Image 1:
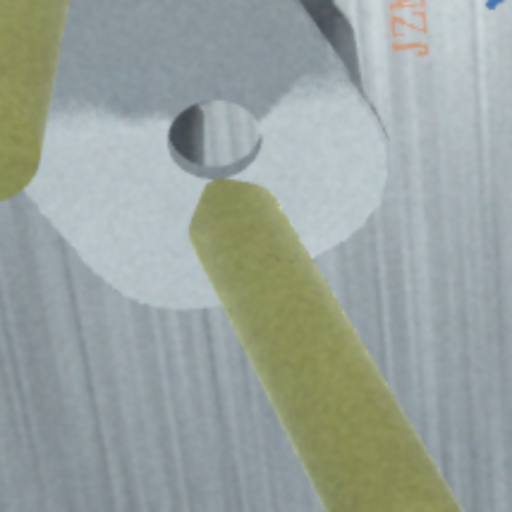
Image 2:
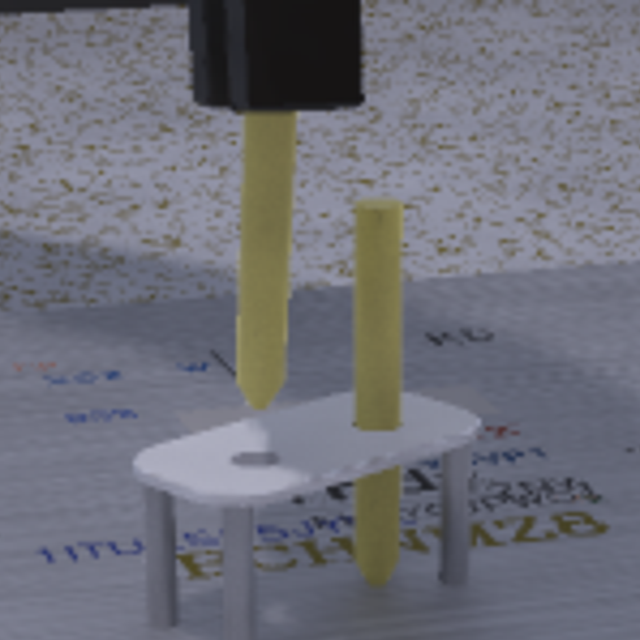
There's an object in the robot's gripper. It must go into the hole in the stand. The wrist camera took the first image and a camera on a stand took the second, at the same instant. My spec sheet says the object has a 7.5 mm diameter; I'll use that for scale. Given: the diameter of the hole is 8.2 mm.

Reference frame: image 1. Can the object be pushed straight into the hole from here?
Not yet. Swing the object's rear end 17 degrees left, pivoting on its tip. Move the object 0.5 mm away from the camera. Then guide it straight in.
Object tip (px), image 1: (218, 192)
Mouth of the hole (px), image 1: (214, 140)
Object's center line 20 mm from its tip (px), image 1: (299, 340)
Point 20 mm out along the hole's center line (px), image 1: (213, 282)
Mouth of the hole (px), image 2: (256, 459)
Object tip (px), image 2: (259, 404)
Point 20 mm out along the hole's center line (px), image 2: (253, 331)
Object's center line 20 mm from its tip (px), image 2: (263, 289)
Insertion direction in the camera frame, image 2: [0.00, 0.87, 0.50]
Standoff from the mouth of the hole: 8.8 mm
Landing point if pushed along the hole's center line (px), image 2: (260, 459)
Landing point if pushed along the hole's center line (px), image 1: (218, 134)
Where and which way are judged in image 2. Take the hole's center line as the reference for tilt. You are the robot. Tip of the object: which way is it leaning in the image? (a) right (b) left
b
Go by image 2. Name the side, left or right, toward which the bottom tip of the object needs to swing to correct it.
right
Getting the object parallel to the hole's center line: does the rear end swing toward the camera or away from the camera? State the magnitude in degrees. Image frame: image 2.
17 degrees away
